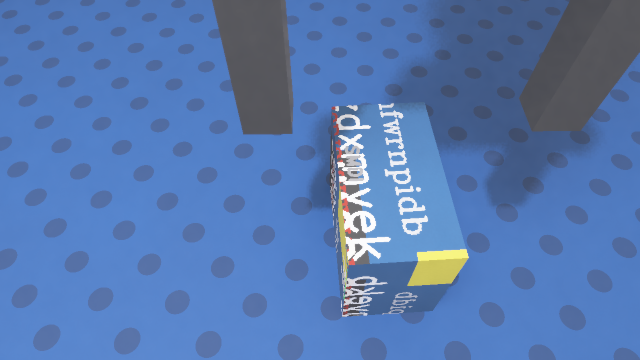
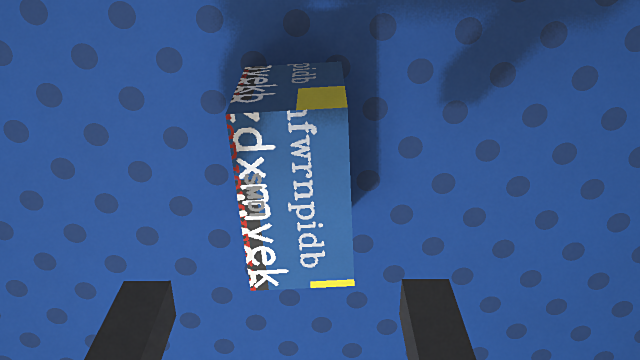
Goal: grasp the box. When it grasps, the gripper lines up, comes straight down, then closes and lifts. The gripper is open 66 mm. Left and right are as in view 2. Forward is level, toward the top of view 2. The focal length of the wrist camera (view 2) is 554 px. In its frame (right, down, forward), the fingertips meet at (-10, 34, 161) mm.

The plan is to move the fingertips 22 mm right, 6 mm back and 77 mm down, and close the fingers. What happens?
A finger hits the box on the way in.

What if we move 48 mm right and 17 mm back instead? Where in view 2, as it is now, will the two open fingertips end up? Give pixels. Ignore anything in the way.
(336, 343) and (552, 341)

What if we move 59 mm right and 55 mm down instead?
(362, 204) and (536, 203)

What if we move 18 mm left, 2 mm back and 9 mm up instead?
(100, 325) and (338, 323)

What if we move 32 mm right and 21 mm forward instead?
(281, 237) and (521, 236)

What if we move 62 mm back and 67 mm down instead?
(224, 311) and (371, 310)

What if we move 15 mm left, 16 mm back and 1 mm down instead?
(132, 339) and (348, 337)

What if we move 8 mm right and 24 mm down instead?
(215, 252) and (415, 250)

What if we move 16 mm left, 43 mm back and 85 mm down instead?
(192, 253) and (334, 252)
